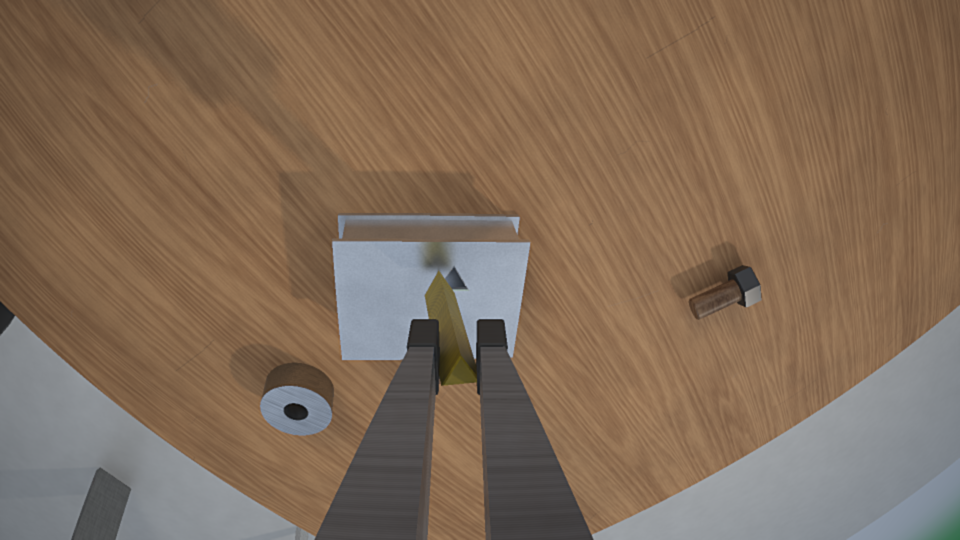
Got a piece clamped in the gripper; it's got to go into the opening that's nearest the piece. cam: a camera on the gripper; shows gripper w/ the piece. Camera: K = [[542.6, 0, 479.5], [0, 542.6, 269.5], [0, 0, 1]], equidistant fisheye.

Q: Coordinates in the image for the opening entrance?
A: (453, 282)
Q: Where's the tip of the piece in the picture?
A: (439, 285)
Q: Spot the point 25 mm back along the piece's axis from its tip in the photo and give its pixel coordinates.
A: (445, 313)
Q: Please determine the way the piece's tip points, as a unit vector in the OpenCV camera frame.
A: [-0.17, -0.39, 0.90]
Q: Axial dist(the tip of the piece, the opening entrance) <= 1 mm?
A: No
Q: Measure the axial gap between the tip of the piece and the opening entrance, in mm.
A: 8.4
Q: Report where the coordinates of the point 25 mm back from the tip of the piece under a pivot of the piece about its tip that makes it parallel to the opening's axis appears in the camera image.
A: (443, 322)
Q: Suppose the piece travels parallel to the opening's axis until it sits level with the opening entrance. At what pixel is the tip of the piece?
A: (437, 274)
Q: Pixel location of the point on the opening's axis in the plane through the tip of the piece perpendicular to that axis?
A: (454, 293)
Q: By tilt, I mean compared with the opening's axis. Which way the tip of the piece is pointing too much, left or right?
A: It points too much to the left.
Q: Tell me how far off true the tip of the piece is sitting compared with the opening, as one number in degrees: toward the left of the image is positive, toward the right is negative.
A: 3°
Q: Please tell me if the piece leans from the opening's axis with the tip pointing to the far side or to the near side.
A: Far side
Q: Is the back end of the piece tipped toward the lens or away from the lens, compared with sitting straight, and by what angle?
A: Toward the lens, 9°
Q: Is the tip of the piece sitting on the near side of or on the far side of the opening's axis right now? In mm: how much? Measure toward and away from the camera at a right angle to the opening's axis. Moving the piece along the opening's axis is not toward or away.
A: 5.4 mm to the near side
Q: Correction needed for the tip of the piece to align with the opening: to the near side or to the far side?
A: Far side
